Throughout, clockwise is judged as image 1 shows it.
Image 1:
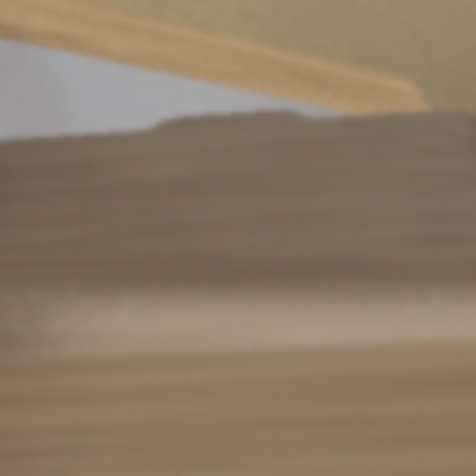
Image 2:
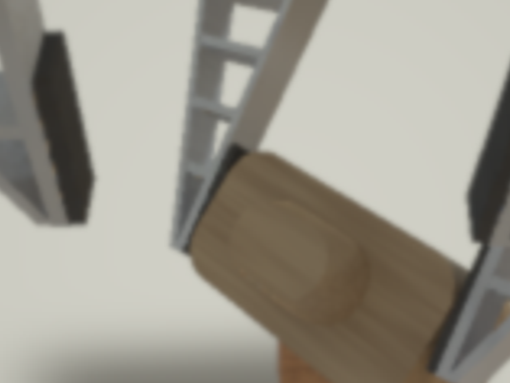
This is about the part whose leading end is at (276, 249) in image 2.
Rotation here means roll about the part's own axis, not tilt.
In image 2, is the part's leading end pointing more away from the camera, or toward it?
Toward

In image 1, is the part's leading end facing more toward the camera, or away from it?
Away

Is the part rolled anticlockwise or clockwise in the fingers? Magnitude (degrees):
Anticlockwise, 9°
